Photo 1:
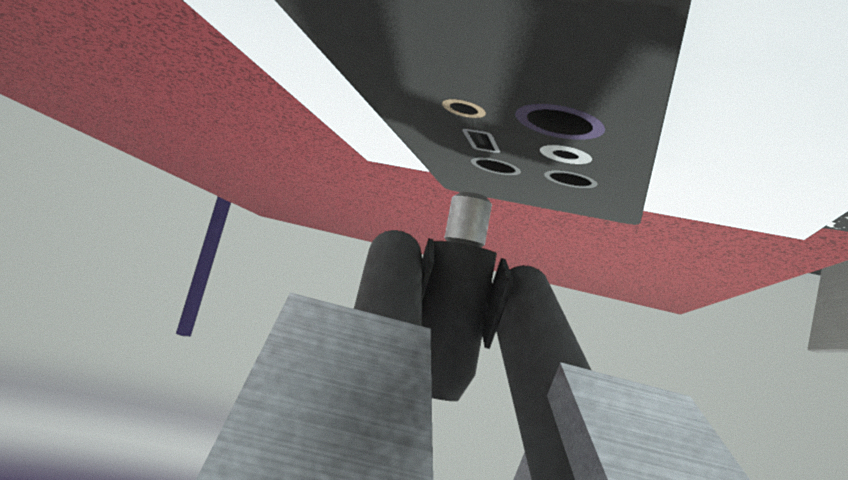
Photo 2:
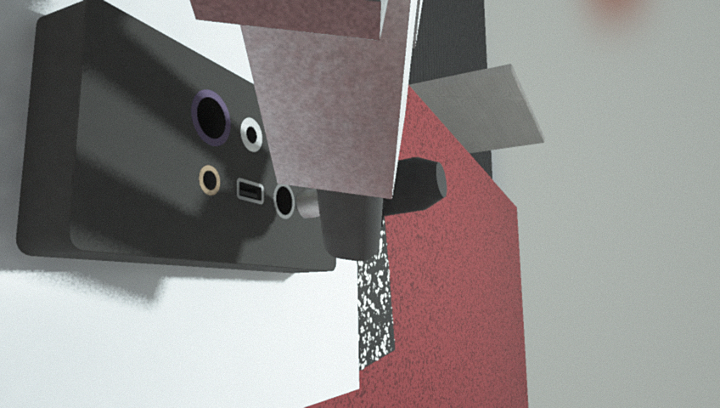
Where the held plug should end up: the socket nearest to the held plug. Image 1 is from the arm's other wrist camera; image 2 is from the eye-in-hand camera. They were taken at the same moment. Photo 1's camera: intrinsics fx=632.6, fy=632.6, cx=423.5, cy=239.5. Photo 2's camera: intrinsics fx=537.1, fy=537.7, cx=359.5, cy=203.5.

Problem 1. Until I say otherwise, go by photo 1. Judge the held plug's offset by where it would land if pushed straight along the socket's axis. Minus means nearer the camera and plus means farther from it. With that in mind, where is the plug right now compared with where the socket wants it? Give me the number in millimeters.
-3 mm

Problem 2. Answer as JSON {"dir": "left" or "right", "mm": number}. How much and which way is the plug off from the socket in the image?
{"dir": "left", "mm": 4}

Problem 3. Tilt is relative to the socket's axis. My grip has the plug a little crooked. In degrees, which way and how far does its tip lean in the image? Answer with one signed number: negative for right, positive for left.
4°

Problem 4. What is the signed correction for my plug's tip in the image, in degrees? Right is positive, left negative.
4°

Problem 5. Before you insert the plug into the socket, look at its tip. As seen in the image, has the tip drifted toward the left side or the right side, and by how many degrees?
The left side, 4 degrees
